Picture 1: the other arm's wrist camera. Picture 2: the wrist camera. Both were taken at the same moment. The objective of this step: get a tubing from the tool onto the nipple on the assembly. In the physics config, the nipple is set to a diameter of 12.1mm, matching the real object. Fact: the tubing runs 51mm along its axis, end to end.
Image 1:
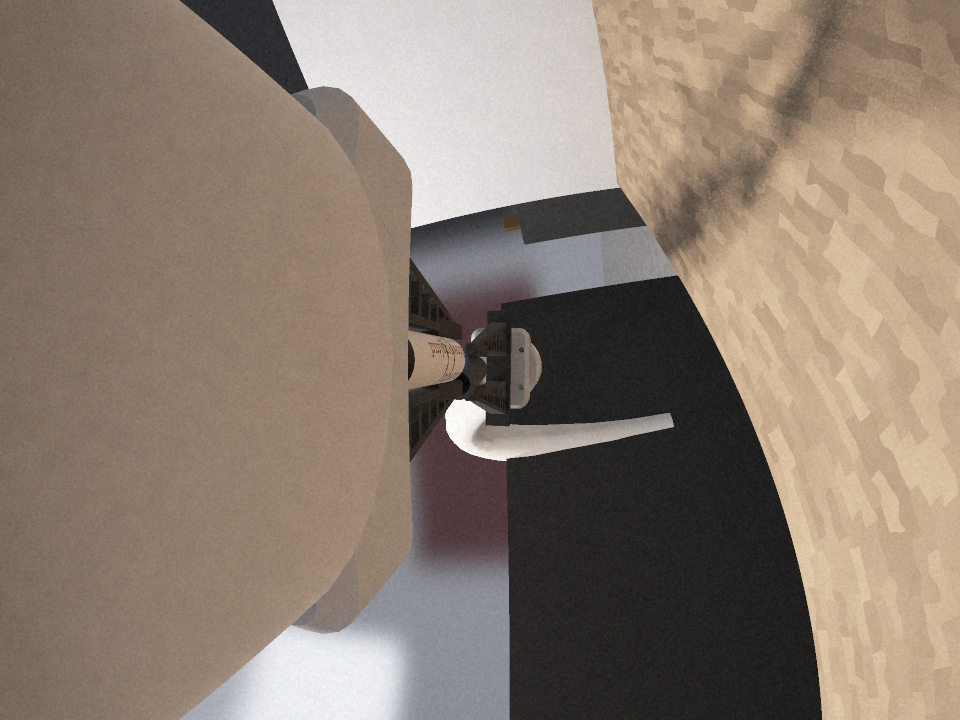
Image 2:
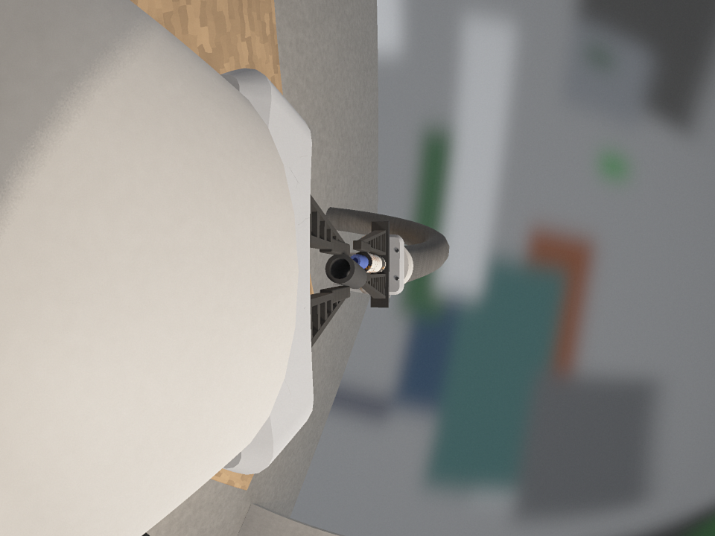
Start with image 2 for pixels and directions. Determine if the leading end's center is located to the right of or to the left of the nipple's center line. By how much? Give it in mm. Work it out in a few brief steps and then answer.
Leading end at (355, 277), nipple at (354, 261)
Gap along the axis ≈ 10.4 mm
Pushed straight on, it lands at (358, 276)
Its miss has a component of 4.0 px to the right
Scale that way ≈ 1.23 px/mm
Offset = 4.0 / 1.23 = 3.3 mm
Final answer: 3.3 mm right
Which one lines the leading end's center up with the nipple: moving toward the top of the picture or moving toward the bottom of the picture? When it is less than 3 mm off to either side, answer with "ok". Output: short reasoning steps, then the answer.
Leading end at (355, 277), nipple at (354, 261)
Gap along the axis ≈ 10.4 mm
Pushed straight on, it lands at (358, 276)
Its miss has a component of 15.6 px toward the bottom of the picture
Scale that way ≈ 1.26 px/mm
Offset = 15.6 / 1.26 = 12.4 mm
Final answer: Up
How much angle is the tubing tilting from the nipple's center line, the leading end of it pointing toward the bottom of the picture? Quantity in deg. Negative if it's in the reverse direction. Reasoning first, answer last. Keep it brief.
Leading end at (355, 277)
50 mm back along its center line: (340, 268)
If it were straight, that would be at (335, 279)
The difference has a component of 10.5 px toward the top of the picture
At about 1.7 px/mm, that's 10.5 / 1.7 = 6.2 mm
Its tail end leans asin(6.2 / 50) = 7° that way, so its leading end points toward the bottom of the picture
Final answer: 7
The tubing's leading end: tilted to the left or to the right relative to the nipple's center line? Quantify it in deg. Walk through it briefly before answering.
Leading end at (355, 277)
50 mm back along its center line: (340, 268)
If it were straight, that would be at (335, 279)
The difference has a component of 4.3 px to the right
At about 1.62 px/mm, that's 4.3 / 1.62 = 2.7 mm
Its tail end leans asin(2.7 / 50) = 3° that way, so its leading end points to the left
Final answer: 3° left
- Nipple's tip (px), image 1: (459, 359)
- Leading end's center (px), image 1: (458, 383)
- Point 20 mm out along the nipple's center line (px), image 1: (468, 359)
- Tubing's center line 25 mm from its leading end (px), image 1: (466, 375)
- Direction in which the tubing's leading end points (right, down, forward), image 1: [-0.14, 0.12, -0.98]
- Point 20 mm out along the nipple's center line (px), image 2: (347, 260)
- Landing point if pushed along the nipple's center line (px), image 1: (452, 384)
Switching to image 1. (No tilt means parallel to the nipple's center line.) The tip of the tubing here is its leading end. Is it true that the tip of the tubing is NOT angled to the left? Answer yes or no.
yes
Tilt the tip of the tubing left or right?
Left
